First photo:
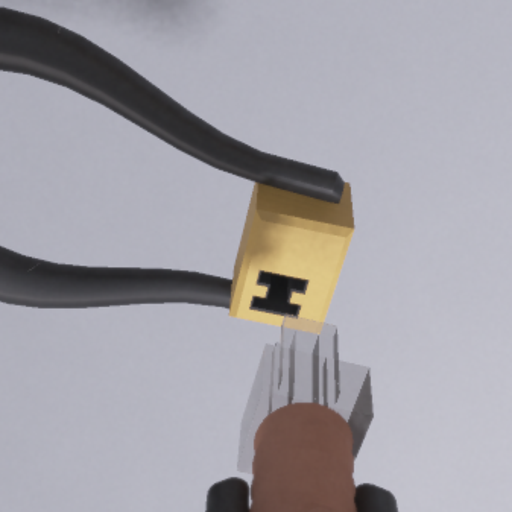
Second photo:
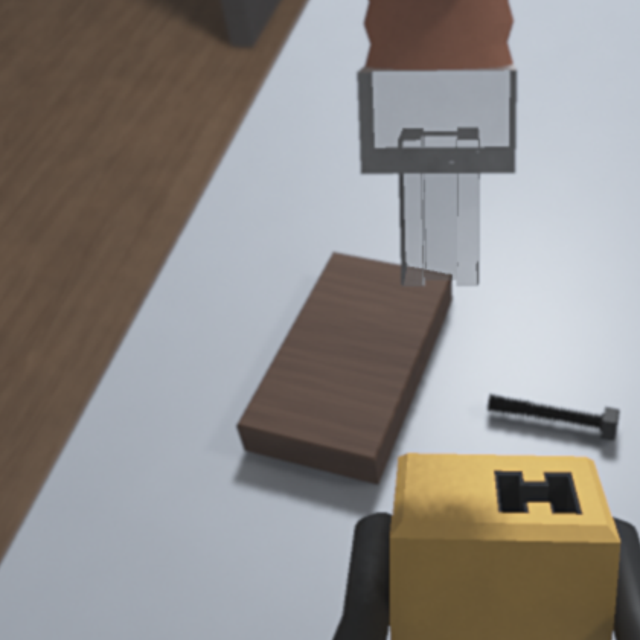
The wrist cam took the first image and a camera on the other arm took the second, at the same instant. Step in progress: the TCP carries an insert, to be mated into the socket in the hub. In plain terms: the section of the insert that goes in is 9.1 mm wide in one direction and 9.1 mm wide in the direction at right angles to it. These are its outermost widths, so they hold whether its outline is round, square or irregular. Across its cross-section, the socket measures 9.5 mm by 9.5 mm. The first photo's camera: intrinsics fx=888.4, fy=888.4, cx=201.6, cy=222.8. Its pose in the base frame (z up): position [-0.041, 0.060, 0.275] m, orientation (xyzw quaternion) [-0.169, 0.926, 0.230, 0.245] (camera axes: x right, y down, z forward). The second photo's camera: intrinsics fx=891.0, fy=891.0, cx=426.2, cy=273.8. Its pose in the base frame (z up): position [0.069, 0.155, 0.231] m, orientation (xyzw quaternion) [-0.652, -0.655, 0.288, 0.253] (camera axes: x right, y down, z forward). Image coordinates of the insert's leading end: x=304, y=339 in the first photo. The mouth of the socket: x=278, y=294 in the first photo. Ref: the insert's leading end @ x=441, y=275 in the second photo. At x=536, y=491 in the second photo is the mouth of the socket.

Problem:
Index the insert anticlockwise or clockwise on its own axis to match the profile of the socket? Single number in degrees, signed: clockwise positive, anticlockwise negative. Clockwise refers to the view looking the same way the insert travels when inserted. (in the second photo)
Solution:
-1

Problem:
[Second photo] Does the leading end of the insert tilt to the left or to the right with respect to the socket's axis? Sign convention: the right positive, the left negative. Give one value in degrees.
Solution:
1

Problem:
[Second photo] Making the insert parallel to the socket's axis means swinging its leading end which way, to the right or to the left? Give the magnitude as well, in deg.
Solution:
left, 1°

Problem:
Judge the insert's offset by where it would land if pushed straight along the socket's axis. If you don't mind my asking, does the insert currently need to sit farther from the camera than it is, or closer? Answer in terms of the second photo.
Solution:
closer

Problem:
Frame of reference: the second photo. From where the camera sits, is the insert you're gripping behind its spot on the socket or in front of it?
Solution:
Behind

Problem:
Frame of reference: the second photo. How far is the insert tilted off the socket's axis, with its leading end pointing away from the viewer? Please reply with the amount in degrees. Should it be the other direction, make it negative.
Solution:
1

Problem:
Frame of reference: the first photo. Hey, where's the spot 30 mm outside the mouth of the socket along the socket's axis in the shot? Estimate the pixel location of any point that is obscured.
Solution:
x=275, y=396

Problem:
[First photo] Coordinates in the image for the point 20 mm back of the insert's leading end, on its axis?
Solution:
x=303, y=420

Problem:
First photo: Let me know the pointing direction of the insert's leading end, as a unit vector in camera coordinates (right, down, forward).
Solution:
[0.11, -0.51, 0.85]

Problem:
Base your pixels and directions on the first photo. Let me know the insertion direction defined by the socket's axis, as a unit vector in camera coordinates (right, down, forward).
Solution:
[0.09, -0.54, 0.84]

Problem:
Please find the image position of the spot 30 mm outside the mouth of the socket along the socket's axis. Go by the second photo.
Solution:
x=548, y=267

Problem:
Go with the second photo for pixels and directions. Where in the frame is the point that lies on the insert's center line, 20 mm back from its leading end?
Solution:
x=439, y=109

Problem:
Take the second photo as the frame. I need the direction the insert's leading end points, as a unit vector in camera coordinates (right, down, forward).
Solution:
[0.01, 0.95, 0.31]

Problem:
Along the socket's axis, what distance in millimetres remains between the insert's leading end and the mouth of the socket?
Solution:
28 mm

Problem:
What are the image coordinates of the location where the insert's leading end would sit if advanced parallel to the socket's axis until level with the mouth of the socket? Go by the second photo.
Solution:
x=437, y=481

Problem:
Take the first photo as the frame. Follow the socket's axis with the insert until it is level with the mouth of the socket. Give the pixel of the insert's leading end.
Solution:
x=303, y=247
